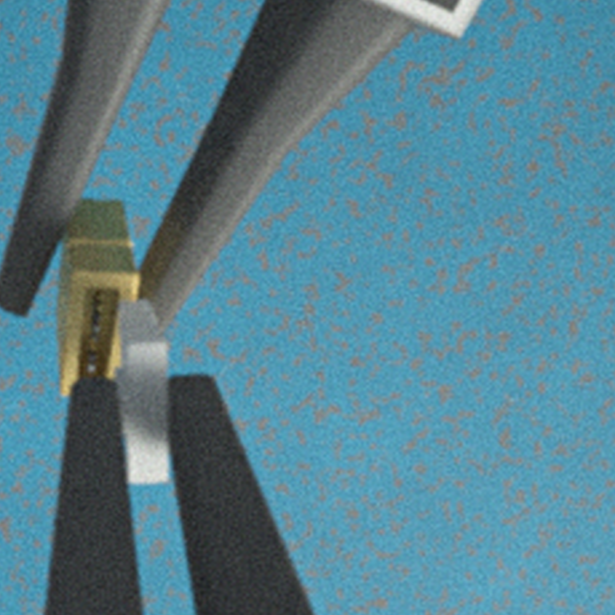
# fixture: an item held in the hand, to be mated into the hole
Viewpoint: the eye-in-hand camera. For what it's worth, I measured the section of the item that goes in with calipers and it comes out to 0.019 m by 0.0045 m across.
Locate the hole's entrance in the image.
x=96, y=339
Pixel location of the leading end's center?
x=134, y=358
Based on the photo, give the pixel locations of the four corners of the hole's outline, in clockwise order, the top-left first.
x=86, y=286, x=121, y=287, x=106, y=388, x=74, y=387
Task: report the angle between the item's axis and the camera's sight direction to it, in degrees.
24 degrees
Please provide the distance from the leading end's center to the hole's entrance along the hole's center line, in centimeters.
0.37 cm
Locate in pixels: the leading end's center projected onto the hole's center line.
x=98, y=354
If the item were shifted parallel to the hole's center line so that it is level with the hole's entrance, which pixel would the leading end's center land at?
x=132, y=343
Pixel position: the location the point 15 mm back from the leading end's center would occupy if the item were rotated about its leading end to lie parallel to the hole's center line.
x=146, y=426
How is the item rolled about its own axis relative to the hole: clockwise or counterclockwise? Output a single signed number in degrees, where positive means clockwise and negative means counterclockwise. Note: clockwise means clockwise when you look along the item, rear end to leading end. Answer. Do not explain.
-6
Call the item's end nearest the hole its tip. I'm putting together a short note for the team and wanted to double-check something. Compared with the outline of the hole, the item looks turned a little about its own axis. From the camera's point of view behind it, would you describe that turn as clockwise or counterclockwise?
Counterclockwise
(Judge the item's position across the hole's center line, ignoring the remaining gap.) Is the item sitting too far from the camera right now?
Yes
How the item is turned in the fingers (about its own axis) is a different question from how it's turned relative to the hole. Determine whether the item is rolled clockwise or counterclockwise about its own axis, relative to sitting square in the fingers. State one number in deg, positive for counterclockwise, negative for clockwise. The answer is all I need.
0
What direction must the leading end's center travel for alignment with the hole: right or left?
Left
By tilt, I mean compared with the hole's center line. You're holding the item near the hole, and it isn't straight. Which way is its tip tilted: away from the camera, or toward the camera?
away
